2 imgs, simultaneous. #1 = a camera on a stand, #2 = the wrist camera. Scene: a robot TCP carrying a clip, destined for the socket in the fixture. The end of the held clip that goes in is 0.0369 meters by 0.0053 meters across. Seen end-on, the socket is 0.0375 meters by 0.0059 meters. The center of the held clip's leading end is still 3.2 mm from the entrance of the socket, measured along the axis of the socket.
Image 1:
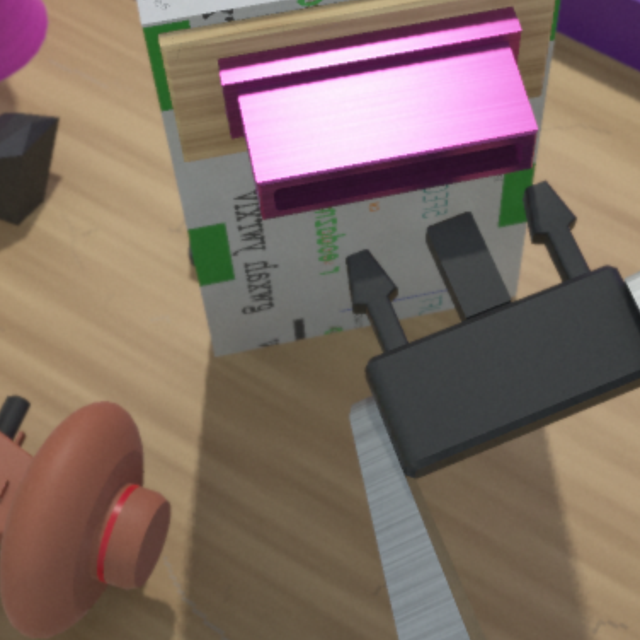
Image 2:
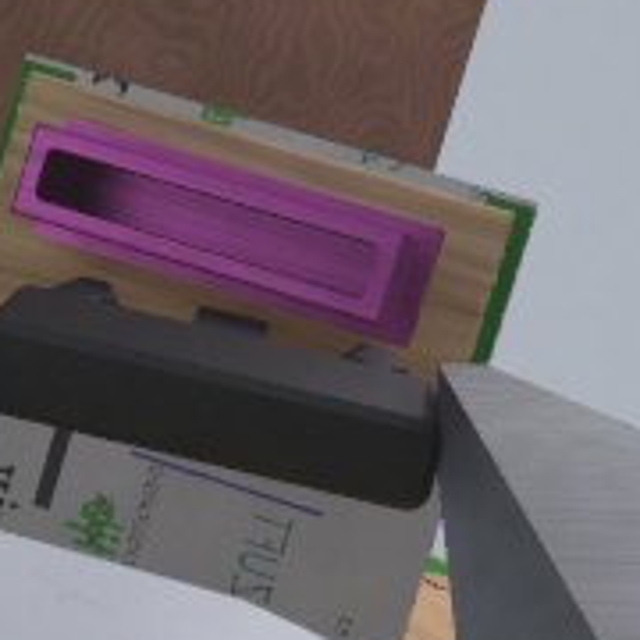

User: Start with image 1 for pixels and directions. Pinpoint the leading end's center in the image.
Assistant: (446, 224)

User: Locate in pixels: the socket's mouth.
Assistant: (399, 177)

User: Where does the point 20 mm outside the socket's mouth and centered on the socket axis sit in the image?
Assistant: (431, 293)

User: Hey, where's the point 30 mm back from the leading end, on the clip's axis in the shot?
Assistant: (527, 400)

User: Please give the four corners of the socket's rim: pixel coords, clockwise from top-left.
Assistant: (273, 189), (523, 142), (520, 164), (275, 211)

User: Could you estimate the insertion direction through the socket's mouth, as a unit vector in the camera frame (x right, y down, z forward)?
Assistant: [-0.23, -0.83, 0.51]

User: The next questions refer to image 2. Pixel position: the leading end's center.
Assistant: (229, 337)

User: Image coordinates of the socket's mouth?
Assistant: (204, 221)

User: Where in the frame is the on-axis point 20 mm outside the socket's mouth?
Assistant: (162, 208)

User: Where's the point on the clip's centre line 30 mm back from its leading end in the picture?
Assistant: (206, 406)

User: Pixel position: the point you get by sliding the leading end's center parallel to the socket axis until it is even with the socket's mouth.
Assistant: (235, 337)

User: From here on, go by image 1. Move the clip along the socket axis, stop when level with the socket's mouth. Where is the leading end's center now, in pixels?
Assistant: (441, 206)

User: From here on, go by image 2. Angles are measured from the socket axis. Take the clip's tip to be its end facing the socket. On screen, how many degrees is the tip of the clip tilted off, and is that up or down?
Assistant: 12°, up

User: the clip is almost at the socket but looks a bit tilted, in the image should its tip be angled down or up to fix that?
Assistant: its tip should be angled down.

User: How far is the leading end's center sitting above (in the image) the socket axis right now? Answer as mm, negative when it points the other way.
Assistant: -12

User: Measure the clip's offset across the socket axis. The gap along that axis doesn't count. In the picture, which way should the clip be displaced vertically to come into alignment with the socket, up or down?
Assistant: Up

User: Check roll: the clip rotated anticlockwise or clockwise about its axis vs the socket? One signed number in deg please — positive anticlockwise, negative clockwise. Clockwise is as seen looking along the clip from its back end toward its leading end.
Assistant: 3

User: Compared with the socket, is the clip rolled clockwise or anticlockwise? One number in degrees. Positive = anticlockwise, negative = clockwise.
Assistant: 3

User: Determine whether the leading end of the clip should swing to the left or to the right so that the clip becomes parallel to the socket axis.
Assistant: Right

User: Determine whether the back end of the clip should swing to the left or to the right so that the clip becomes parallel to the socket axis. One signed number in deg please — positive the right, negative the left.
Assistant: -7

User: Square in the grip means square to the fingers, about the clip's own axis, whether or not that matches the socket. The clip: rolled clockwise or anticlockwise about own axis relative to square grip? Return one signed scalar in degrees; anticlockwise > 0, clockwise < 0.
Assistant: -12
